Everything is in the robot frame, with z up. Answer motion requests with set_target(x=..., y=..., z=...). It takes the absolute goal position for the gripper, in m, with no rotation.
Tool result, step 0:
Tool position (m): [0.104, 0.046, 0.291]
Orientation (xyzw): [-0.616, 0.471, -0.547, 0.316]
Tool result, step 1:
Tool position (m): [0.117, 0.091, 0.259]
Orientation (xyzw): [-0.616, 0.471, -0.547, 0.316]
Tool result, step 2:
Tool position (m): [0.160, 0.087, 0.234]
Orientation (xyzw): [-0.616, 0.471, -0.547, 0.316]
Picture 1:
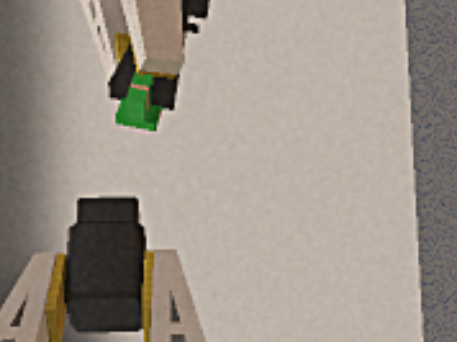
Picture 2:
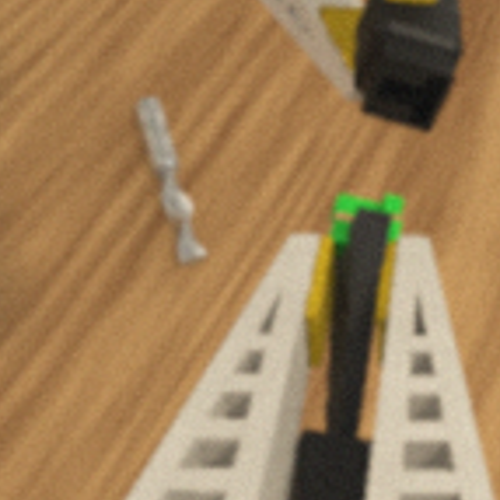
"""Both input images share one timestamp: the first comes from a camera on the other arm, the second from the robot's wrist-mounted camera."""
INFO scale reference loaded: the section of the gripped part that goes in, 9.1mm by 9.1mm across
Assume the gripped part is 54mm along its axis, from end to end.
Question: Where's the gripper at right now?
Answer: [0.160, 0.087, 0.234]

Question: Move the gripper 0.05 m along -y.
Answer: set_target(x=0.160, y=0.037, z=0.234)
